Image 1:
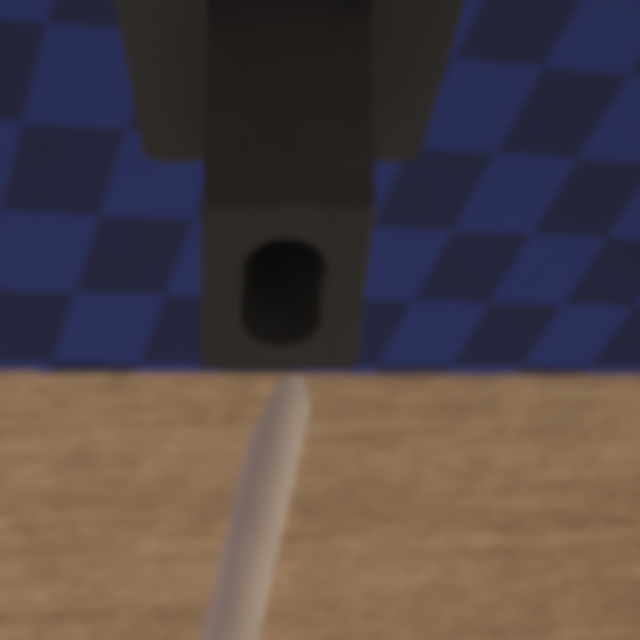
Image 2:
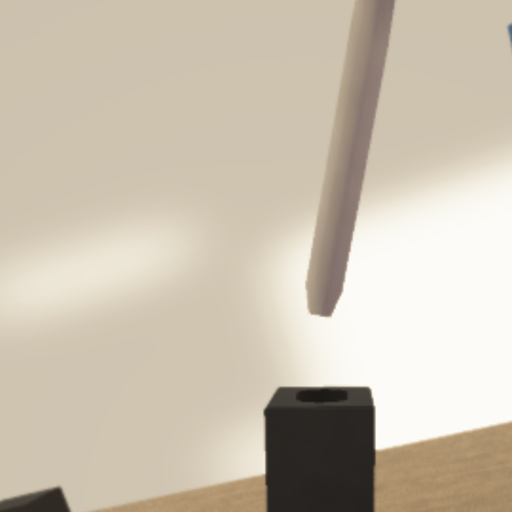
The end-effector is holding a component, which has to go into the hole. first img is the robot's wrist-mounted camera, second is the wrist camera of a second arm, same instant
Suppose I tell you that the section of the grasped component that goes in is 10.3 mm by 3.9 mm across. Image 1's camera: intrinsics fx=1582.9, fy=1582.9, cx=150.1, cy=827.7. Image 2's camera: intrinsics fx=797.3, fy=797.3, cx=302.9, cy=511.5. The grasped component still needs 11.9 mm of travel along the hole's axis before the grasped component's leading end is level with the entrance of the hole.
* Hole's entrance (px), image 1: (283, 294)
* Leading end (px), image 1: (286, 393)
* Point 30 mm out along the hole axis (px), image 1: (282, 554)
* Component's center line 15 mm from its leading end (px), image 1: (254, 529)
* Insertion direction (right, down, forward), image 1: [0.04, -0.91, 0.41]
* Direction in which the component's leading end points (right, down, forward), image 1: [0.22, -0.92, 0.34]
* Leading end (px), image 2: (319, 315)
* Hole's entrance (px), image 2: (321, 395)
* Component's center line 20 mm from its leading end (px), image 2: (344, 175)
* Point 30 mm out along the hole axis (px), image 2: (320, 185)
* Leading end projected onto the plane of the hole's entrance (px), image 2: (320, 395)
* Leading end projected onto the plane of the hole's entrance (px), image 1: (286, 295)
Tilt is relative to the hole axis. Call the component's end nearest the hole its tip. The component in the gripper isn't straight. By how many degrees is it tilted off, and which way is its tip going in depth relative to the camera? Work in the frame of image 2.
3°, tip toward the camera
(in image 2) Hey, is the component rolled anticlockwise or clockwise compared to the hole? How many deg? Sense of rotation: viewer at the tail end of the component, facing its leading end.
15° clockwise
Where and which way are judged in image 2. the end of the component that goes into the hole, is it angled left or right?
left
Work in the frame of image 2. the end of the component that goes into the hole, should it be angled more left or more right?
right
